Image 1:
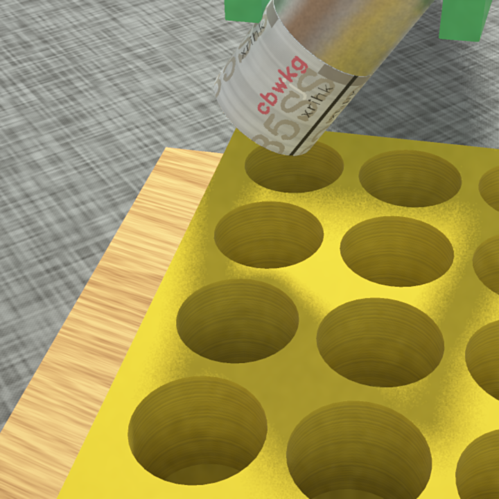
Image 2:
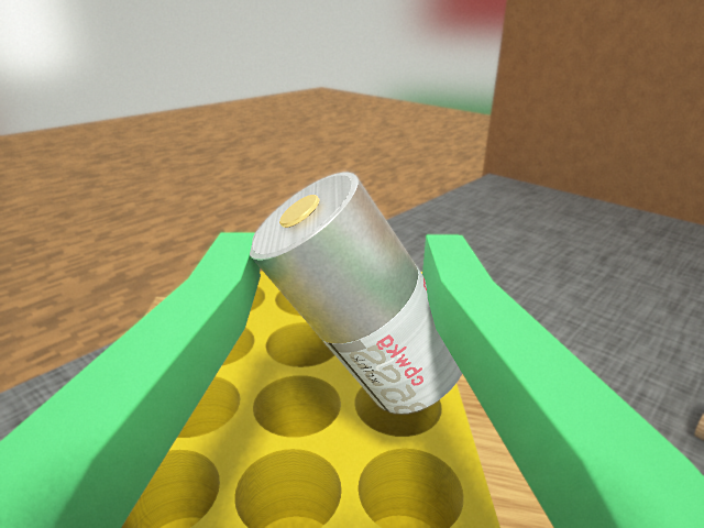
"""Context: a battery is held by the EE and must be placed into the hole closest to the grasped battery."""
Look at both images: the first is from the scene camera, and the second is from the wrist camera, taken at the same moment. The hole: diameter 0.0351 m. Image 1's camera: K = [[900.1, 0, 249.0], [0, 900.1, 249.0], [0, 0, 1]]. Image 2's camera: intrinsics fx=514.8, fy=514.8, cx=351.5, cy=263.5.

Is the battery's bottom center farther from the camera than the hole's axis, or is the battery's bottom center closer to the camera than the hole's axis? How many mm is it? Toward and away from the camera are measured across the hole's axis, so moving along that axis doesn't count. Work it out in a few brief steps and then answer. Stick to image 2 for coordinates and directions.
Image 2: bottom at [418, 367], hole at [410, 489]
Image 1: bottom at [263, 112], hole at [268, 233]
Let g be the gap along the axis, d the offset away from image 2's camera, and s the offset to the right in image 2
s ≈ -1.5 mm
In image 2 it looks 33.9 mm out along the axis: 0.63 g + 0.77 d = 33.9
In image 1 it looks 34.0 mm out along the axis: 0.79 g - 0.56 d + 0.26 s = 34.0
Solving: g = 47.3 mm, d = 5.3 mm
Answer: 5.3 mm farther
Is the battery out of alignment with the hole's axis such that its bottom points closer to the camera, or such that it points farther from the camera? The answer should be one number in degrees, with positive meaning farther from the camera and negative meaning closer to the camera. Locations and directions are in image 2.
11
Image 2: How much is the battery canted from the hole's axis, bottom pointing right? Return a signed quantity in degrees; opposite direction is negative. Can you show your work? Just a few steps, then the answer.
Bottom at [418, 367]
50 mm back along its center line: [325, 245]
If it were straight, that would be at [433, 212]
The difference has a component of 102.5 px left
At about 3.88 px/mm, that's 102.5 / 3.88 = 26.4 mm
Its tail end leans asin(26.4 / 50) = 32° that way, so its bottom points right
Answer: 32
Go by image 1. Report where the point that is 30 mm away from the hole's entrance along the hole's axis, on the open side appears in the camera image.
[267, 153]
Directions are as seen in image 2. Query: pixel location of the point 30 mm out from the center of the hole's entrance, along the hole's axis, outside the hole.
[417, 422]
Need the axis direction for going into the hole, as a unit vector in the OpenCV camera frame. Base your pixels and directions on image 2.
[-0.02, 0.89, 0.46]
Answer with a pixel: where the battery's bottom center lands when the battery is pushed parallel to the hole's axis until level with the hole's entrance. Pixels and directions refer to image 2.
[407, 475]
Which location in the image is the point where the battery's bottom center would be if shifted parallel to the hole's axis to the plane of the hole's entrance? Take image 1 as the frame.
[266, 243]
